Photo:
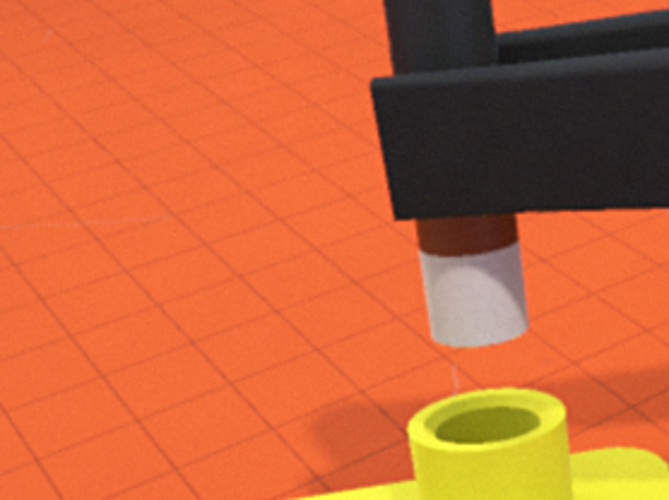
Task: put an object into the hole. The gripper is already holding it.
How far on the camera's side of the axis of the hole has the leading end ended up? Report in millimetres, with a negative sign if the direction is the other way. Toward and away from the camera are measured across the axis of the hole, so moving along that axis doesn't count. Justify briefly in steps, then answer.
Leading end at (480, 332), hole at (486, 418)
Gap along the axis ≈ 15.7 mm
Pushed straight in, it lands at (493, 430)
Its miss has a component of 12.6 px closer to the camera
Scale that way ≈ 2.51 px/mm
Offset = 12.6 / 2.51 = 5.0 mm
Answer: 5.0
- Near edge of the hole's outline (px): (489, 439)
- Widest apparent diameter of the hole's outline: 108 px
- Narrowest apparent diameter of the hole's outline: 41 px
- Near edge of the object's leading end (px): (483, 348)
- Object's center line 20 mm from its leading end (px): (463, 197)
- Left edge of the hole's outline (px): (433, 425)
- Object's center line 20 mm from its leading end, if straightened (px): (463, 197)
